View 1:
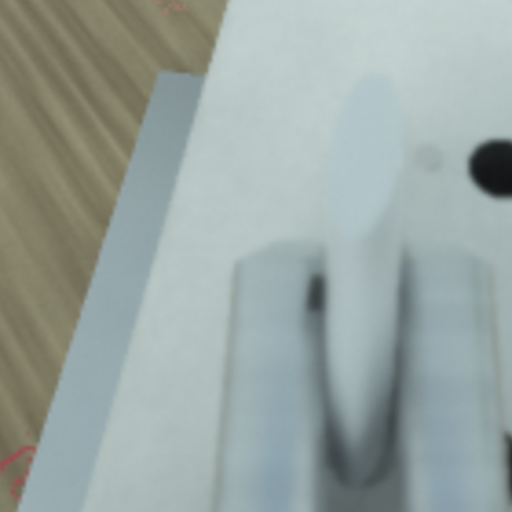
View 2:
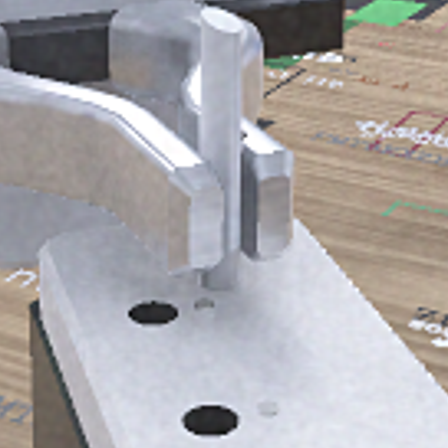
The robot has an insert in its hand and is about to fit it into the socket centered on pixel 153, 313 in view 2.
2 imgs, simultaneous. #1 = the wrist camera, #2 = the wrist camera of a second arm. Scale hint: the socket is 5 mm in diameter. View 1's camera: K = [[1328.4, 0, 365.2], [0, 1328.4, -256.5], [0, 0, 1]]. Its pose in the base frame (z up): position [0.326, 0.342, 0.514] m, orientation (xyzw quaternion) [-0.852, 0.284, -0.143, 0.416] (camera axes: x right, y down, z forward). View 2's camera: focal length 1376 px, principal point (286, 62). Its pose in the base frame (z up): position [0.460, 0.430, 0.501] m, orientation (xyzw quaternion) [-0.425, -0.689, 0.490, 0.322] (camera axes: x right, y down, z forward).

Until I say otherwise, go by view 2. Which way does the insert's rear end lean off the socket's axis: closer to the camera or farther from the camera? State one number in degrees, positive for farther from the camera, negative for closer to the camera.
-0.1
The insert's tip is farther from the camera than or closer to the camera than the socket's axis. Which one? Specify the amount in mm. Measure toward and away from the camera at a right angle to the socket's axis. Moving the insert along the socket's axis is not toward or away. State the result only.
Farther, 3 mm
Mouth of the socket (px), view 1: (484, 467)
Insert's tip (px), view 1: (361, 448)
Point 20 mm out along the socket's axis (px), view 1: (509, 281)
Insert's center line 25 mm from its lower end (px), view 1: (364, 195)
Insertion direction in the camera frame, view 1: [-0.01, 0.79, 0.61]
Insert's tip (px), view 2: (218, 281)
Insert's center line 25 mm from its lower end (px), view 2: (221, 52)
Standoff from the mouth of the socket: 2 mm
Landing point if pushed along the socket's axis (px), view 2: (218, 299)
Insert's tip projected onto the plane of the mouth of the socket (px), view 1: (361, 465)
